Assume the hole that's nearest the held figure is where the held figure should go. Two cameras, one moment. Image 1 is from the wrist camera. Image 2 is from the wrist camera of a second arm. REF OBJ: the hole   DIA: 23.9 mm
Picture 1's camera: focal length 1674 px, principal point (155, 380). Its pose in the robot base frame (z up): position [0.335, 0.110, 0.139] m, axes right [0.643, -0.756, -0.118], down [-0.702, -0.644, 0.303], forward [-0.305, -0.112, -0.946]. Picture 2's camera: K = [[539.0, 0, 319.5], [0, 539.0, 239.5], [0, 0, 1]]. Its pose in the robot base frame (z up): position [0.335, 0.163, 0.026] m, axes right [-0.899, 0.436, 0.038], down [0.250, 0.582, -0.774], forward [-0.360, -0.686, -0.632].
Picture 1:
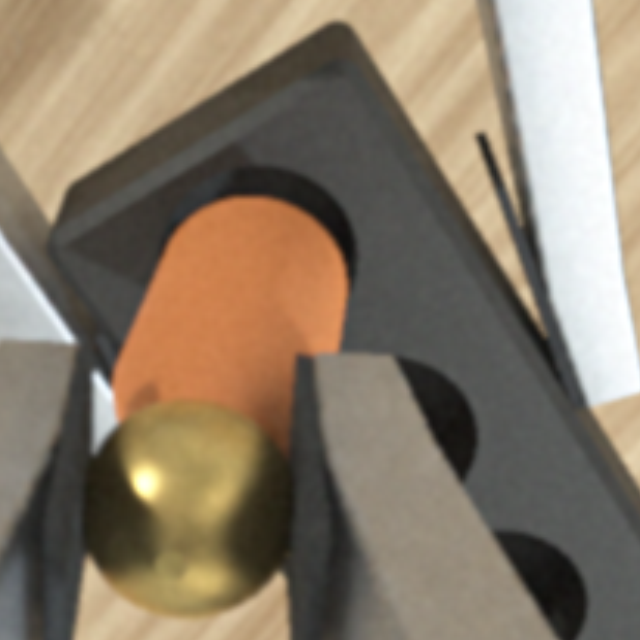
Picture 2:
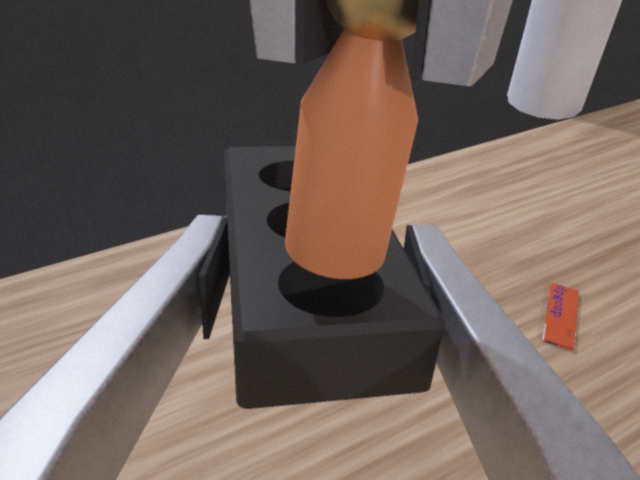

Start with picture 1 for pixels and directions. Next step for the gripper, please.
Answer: Swing the held figure's rear end 4.9° right, pivoting on its leading end. Then push it straight in.
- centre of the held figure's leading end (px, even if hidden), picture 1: (253, 284)
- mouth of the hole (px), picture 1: (258, 259)
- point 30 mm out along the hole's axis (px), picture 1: (253, 364)
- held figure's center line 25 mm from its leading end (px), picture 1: (226, 374)
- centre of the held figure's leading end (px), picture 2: (335, 249)
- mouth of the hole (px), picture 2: (331, 283)
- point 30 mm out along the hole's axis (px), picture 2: (341, 158)
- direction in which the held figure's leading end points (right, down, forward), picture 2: [-0.13, 0.83, 0.54]
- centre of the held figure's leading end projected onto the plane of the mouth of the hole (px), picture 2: (332, 285)
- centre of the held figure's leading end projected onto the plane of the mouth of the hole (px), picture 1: (254, 254)
